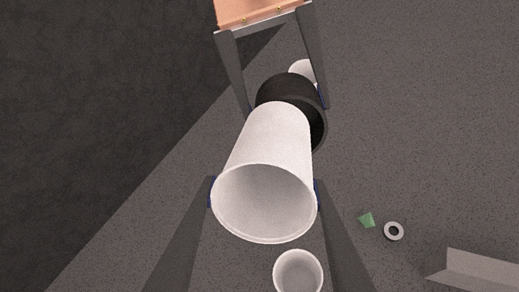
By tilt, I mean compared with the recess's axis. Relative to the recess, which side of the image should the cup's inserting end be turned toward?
Left
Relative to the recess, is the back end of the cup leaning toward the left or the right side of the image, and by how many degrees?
Toward the left side, 6 degrees
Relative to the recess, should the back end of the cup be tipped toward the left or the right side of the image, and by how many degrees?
Toward the right side, 6 degrees
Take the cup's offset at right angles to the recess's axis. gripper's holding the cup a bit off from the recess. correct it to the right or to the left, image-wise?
to the right
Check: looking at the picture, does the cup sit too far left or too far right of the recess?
Too far left
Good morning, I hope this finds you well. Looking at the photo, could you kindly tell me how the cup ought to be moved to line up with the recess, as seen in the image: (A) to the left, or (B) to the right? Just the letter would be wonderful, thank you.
B
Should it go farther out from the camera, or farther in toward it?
Farther out from the camera, 2 mm.
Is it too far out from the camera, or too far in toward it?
Too far in toward the camera, 2 mm.
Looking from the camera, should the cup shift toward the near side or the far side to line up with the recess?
Far side
